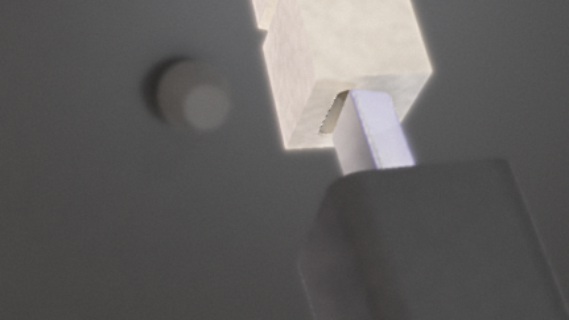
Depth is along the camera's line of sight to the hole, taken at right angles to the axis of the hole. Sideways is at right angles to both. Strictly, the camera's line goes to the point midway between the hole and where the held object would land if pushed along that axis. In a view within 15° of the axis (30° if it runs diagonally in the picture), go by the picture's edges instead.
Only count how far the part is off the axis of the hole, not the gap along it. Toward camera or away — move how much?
4.0 mm away from the camera.
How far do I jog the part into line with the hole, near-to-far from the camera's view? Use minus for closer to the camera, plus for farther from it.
+4.0 mm
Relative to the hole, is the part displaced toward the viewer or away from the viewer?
Toward the viewer
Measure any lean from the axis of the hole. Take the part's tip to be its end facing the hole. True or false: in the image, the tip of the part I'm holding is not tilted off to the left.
False
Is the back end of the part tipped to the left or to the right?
right
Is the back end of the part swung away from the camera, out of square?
No
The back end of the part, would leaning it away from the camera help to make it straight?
Yes
